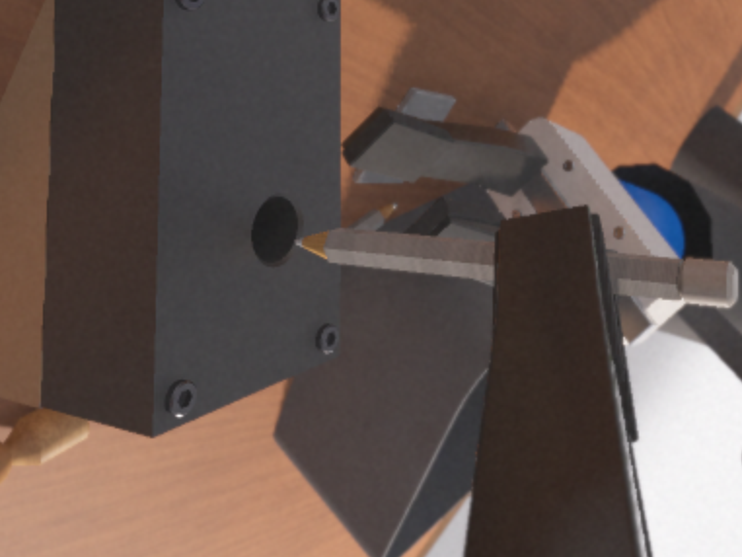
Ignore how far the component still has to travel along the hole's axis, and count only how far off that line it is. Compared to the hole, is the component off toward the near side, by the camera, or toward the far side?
Toward the far side, 2 mm.

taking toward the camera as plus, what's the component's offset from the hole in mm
-2 mm

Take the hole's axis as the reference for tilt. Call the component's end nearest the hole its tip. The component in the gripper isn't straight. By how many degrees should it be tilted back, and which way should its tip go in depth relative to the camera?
5°, tip away from the camera

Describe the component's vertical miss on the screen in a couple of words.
Too far down
